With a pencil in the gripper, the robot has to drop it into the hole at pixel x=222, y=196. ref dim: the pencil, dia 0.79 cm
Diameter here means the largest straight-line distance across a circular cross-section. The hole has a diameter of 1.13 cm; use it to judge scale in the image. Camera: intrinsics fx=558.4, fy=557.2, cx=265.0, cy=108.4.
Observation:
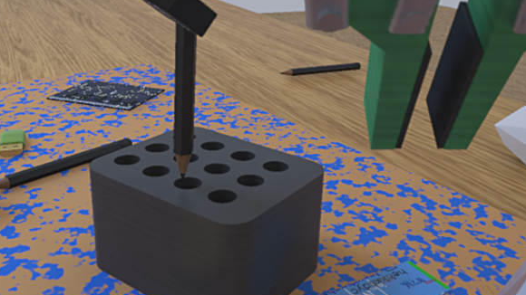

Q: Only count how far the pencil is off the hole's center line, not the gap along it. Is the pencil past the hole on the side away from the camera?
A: Yes
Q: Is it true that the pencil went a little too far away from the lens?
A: Yes
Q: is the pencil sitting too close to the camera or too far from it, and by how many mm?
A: too far from the camera, 10.0 mm
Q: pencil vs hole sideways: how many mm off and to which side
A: 15.1 mm, left
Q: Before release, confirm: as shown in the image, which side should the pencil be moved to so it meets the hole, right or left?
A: Right
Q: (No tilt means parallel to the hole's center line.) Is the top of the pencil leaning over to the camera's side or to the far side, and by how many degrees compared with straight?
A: To the camera's side, 3 degrees.
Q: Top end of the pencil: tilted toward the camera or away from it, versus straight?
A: Toward
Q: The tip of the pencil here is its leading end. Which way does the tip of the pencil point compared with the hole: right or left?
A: Left
